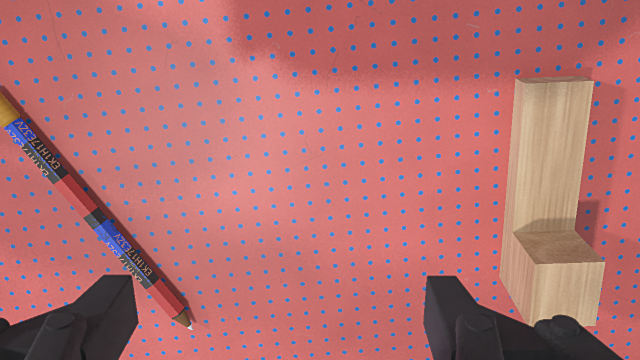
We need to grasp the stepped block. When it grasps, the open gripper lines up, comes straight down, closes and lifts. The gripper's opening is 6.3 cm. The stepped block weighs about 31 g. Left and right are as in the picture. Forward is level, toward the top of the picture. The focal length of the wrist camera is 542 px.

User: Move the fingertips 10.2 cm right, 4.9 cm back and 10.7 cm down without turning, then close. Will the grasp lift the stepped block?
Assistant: Yes

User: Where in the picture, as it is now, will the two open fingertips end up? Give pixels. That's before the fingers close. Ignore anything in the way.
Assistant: (465, 259) and (612, 260)

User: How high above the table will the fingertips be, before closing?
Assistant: 1.7 cm
